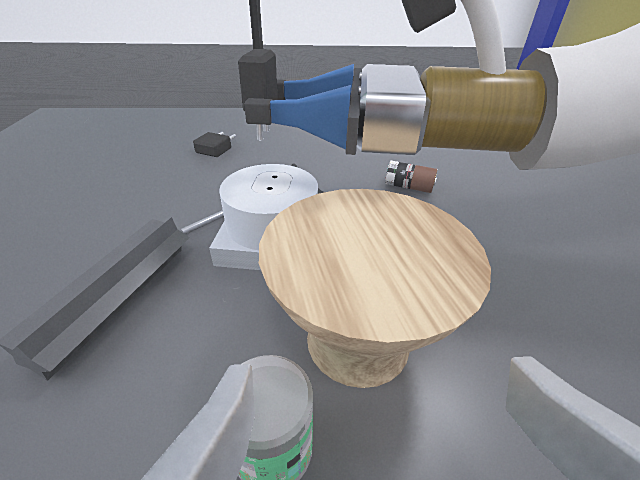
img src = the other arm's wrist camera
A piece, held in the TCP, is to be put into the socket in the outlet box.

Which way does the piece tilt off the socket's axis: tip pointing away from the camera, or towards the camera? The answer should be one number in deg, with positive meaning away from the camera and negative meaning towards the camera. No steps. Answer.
-2

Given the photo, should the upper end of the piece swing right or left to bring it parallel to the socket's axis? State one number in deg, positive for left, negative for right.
1

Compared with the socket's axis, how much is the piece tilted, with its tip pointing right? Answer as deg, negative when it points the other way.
-1

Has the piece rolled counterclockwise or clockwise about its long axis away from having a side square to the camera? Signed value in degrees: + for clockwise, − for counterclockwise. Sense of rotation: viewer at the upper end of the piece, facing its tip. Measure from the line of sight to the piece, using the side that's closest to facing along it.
15
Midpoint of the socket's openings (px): [272, 182]
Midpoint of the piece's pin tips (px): [263, 135]
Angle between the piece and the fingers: 90°
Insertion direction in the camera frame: [-0.02, 0.78, 0.63]
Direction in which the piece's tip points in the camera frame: [-0.02, 0.81, 0.59]

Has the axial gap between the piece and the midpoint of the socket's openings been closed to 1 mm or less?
No
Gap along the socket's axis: 40 mm
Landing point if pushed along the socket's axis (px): [267, 183]
